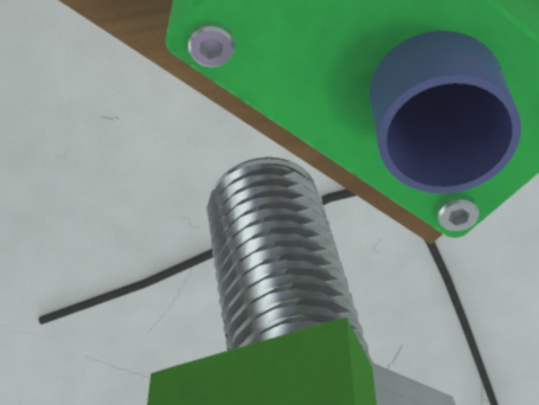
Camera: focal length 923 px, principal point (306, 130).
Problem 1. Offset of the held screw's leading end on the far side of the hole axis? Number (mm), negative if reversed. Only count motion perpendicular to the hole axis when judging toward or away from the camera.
4.7
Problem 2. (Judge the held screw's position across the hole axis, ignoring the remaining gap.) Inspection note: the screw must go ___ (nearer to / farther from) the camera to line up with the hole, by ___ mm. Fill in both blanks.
Nearer to, 4.7 mm
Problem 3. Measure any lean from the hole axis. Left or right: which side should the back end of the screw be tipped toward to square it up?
Left
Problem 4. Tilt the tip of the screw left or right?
Right
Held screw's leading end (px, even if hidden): (263, 201)
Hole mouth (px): (449, 136)
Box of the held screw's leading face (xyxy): [211, 158, 314, 242]
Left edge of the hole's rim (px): (386, 144)
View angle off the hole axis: 36°
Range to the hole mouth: 12.8 cm
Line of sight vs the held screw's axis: 37°
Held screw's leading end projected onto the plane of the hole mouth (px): (263, 187)
